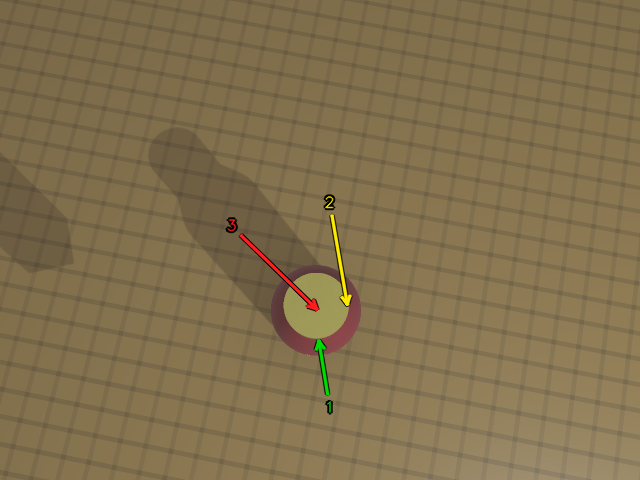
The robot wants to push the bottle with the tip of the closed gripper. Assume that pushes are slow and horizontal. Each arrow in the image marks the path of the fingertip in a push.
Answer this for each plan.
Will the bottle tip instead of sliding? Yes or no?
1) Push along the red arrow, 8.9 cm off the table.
Yes
